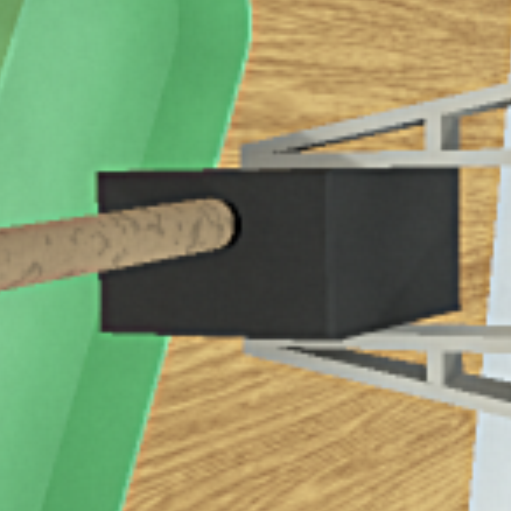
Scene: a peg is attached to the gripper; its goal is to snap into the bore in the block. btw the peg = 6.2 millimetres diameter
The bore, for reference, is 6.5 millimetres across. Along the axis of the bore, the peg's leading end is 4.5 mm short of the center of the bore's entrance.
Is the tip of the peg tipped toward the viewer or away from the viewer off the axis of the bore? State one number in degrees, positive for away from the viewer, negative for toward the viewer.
-1
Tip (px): (211, 223)
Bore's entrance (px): (218, 224)
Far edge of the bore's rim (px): (196, 226)
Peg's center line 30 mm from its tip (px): (70, 247)
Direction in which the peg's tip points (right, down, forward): [0.45, -0.10, 0.88]
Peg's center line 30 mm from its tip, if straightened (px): (73, 235)
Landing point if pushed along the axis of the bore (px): (228, 222)
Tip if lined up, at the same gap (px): (201, 226)
